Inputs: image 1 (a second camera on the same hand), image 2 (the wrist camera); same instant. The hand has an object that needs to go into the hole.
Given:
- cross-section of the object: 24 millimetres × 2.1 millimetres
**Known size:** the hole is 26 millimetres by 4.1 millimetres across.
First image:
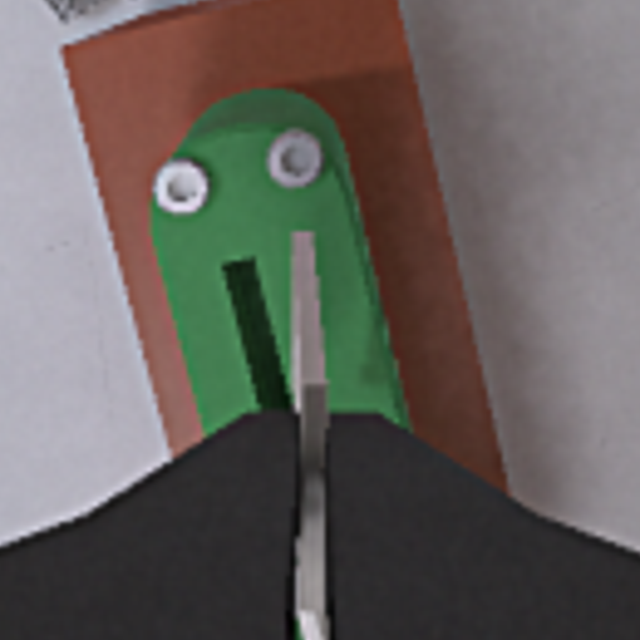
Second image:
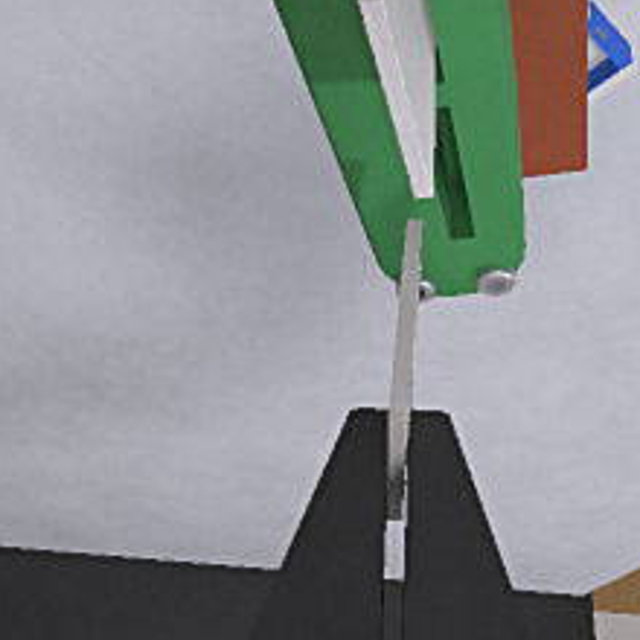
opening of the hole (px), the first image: (263, 360)
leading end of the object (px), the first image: (302, 329)
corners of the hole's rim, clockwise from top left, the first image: (221, 264), (254, 256), (304, 455), (272, 462)
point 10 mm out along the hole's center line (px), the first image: (260, 388)
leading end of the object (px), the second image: (411, 286)
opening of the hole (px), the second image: (449, 180)
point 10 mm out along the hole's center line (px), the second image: (449, 235)
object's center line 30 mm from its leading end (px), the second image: (397, 457)
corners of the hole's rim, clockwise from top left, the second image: (417, 110), (449, 105), (475, 237), (450, 240)
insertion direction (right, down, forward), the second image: [0.02, -0.89, 0.45]
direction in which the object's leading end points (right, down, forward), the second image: [0.05, -0.79, 0.61]
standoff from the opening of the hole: 13 mm
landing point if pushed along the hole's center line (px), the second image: (413, 216)
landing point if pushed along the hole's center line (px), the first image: (303, 297)
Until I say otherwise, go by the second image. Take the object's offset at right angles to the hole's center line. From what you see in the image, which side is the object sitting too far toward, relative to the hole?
The left
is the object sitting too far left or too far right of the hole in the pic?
too far left
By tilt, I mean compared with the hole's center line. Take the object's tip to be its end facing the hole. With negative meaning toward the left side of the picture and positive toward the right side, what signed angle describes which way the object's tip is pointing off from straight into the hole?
+1.8°
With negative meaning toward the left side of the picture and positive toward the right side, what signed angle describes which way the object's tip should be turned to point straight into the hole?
-1.8°
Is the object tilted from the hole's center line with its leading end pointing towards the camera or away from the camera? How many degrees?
away, 11.4 degrees
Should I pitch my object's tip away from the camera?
No.
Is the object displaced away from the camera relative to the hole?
Yes
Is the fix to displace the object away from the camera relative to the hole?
No
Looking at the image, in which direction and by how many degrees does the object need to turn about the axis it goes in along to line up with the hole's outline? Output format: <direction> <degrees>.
counterclockwise 13.5
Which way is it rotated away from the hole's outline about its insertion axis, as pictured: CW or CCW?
CW
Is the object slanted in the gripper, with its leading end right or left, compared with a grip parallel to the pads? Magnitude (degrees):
right, 2.3 degrees
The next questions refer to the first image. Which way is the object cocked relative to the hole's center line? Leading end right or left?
left
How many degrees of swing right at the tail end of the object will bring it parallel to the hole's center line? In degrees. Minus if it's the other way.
-3.2
